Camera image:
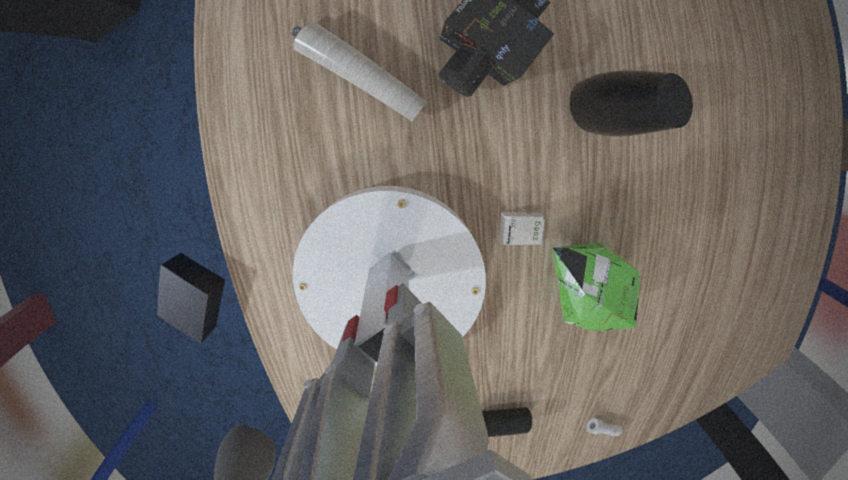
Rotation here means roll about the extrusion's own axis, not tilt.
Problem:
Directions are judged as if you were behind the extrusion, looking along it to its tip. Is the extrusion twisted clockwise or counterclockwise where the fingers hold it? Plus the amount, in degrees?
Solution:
0.0°
